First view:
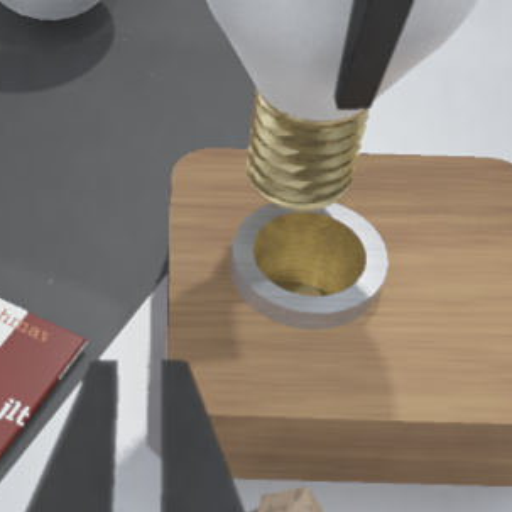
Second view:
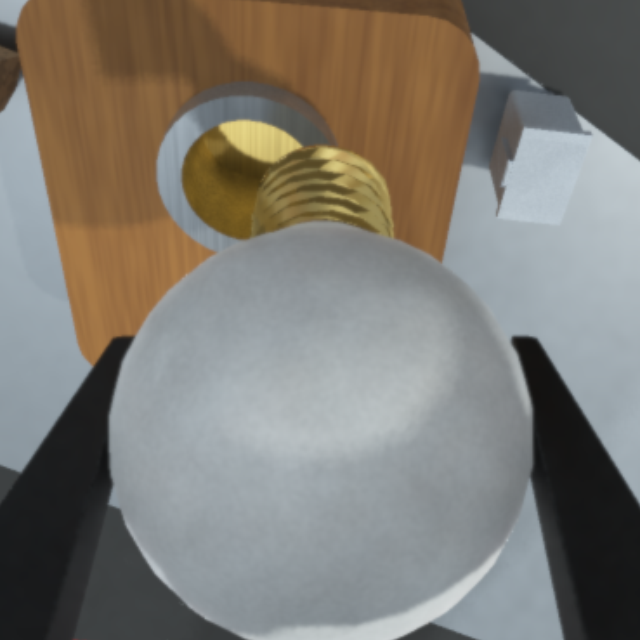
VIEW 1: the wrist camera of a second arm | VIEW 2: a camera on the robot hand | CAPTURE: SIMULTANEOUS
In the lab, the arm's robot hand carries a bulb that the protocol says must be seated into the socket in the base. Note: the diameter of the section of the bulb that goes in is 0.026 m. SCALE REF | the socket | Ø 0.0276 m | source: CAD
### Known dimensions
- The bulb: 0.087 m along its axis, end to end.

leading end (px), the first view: (298, 176)
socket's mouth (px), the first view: (309, 252)
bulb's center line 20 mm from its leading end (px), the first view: (311, 105)
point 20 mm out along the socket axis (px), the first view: (324, 190)
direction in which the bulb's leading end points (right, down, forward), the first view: [-0.02, 0.57, 0.82]
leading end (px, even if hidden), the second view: (322, 203)
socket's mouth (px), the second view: (249, 184)
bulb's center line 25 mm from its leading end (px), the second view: (322, 283)
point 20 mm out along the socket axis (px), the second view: (240, 241)
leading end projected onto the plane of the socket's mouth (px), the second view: (323, 174)
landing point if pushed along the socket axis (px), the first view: (291, 208)
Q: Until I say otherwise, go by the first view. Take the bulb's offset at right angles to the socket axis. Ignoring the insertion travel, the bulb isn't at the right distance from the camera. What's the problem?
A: It's too far from the camera.
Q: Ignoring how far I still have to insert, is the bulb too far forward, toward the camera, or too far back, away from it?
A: It's too far back.
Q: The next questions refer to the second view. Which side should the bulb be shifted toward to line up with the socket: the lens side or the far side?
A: the far side
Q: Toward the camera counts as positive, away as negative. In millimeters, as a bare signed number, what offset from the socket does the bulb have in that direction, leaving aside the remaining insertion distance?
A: 4.4
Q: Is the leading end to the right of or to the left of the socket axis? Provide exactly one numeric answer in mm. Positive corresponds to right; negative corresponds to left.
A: 14.5
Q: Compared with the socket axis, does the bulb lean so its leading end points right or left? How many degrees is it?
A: 1.3 deg left
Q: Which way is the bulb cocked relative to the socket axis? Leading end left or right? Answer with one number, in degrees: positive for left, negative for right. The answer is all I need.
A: 1.3
